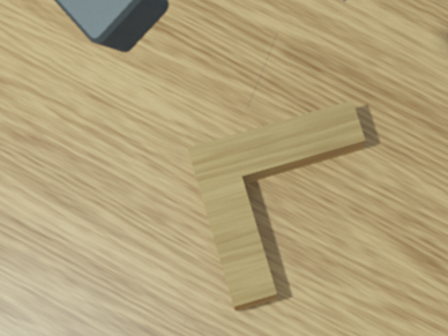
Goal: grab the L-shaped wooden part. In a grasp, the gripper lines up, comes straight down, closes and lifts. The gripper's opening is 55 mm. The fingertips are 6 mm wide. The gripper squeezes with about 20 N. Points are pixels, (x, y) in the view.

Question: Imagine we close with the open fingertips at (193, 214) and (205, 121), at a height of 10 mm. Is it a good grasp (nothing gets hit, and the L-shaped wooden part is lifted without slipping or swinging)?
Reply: No.
